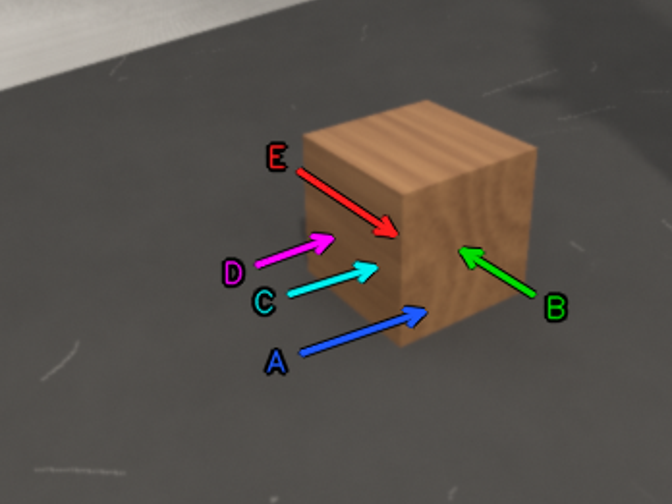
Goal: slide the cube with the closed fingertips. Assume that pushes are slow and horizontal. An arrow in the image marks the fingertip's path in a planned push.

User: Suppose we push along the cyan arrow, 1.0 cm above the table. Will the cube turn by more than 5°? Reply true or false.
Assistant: false
